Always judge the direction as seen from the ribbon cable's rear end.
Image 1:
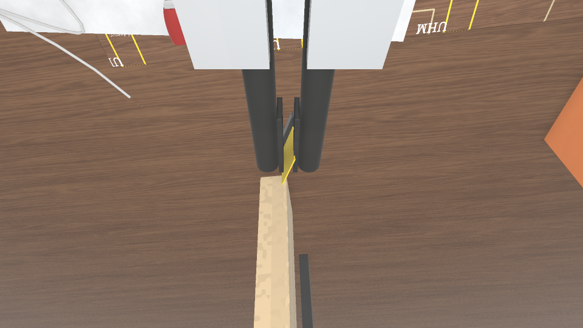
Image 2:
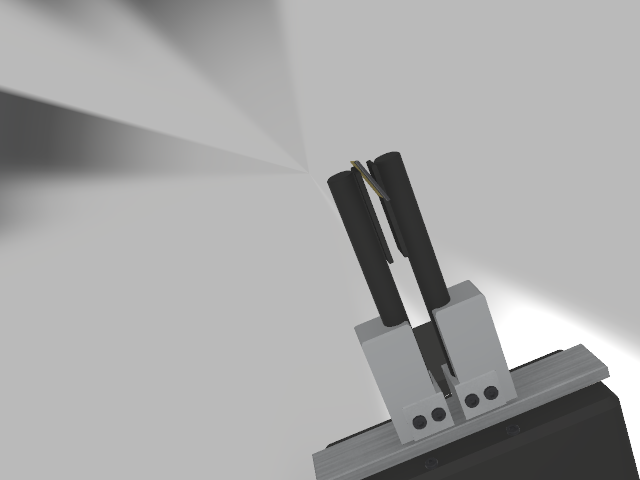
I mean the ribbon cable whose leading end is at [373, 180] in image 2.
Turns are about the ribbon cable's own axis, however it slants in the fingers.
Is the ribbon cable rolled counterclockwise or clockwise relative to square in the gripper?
Clockwise

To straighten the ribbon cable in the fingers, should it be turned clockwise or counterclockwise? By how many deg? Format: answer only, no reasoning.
Counterclockwise, 18 degrees

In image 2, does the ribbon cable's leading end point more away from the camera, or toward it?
Toward
